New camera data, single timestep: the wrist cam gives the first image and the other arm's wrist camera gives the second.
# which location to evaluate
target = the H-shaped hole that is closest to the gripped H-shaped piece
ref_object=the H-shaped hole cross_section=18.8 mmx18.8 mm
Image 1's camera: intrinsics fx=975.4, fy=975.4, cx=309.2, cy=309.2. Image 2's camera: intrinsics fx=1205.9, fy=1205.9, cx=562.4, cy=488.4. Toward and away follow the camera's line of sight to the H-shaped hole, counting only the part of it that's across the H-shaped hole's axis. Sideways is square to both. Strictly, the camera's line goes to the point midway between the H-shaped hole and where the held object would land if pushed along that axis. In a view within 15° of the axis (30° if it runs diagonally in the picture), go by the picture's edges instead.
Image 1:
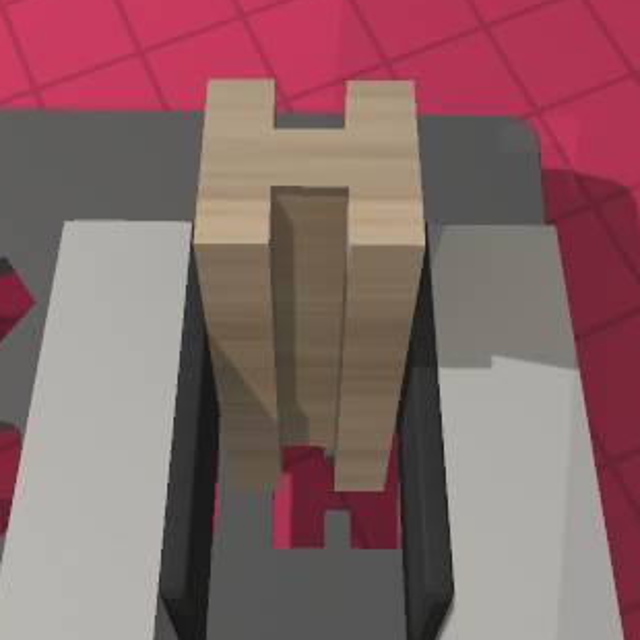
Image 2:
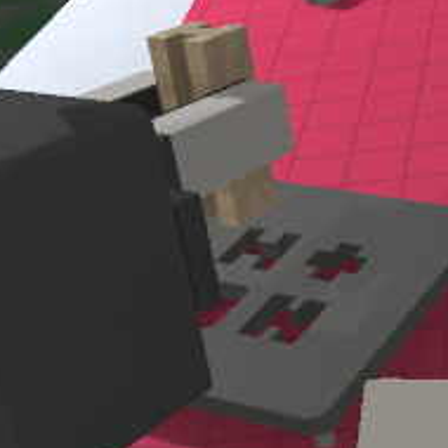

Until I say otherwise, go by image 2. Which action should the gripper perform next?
Tilt the gripped H-shaped piece's rear end 8° left and 9° toward the camera, pivoting on its tip. Move the gripped H-shaped piece 3.0 mm right and 3.5 mm toward the camera. Then guide it straight in.
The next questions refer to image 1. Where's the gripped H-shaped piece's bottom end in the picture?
(308,423)
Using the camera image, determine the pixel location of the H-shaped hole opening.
(337,482)
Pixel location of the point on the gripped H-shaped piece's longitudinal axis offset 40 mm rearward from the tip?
(310,196)
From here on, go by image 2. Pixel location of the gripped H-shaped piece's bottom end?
(232,211)
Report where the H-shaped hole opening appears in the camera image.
(283,318)
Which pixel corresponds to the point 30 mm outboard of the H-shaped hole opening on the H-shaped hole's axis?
(250,225)
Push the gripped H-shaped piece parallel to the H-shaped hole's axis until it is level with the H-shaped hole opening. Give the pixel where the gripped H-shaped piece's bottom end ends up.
(270,314)
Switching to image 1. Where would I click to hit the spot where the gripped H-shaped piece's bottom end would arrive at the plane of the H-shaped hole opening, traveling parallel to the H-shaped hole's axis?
(306,480)
